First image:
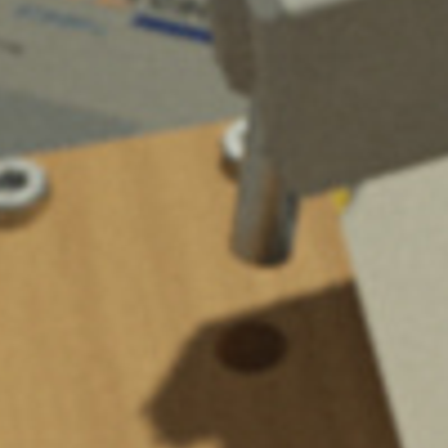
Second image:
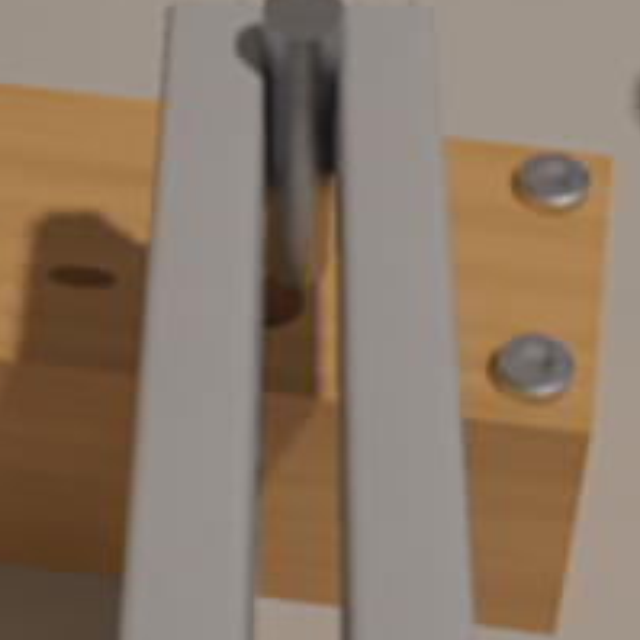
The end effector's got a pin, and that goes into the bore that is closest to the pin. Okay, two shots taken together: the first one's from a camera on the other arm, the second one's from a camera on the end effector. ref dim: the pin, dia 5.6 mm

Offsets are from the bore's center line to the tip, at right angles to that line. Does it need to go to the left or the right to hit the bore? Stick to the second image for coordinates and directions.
left

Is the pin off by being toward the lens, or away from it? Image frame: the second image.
Toward the lens, 2.5 mm.

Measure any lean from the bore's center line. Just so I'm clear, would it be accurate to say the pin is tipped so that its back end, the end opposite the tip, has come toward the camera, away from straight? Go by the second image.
Yes
